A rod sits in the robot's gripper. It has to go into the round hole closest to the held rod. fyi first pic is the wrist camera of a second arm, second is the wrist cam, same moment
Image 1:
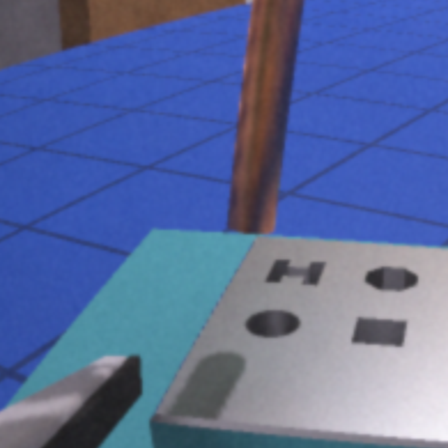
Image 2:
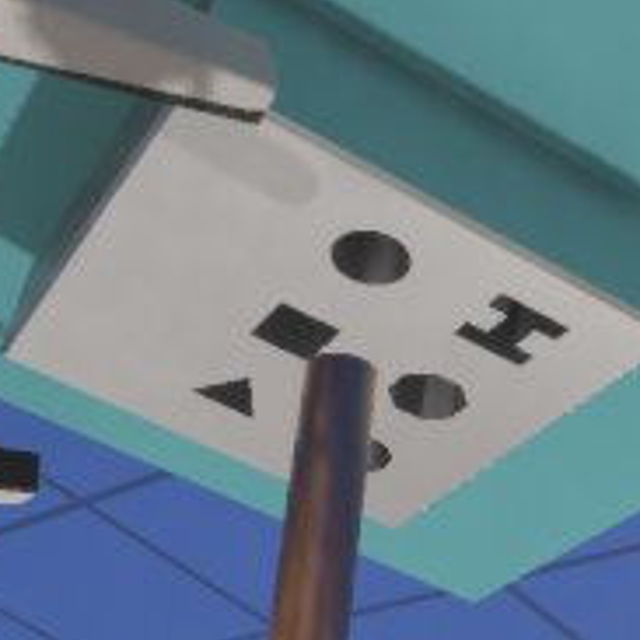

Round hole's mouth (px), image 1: (272, 323)
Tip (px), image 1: (250, 227)
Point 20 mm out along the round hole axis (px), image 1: (267, 203)
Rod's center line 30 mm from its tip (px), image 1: (275, 19)
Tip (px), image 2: (341, 369)
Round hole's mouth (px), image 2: (370, 258)
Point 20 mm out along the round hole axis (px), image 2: (339, 413)
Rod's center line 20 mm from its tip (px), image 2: (316, 567)
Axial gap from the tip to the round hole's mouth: 16.8 mm
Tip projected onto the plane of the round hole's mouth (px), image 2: (367, 239)
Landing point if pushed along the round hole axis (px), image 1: (255, 327)
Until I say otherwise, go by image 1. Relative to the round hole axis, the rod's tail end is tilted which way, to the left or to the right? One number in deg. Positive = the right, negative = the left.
8
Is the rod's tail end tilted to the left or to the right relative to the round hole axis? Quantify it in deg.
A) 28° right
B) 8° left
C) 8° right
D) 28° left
C
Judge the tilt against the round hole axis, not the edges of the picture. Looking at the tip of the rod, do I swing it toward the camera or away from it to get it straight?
Away
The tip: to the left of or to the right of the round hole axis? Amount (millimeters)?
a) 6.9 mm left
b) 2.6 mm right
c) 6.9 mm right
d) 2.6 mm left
d
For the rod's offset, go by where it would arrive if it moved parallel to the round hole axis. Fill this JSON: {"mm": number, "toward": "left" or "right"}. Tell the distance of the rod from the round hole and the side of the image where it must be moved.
{"mm": 2.6, "toward": "right"}
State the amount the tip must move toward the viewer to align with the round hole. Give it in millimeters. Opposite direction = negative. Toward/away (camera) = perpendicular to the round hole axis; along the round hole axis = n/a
-1.1
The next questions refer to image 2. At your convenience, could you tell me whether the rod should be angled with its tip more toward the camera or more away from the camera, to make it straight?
Away
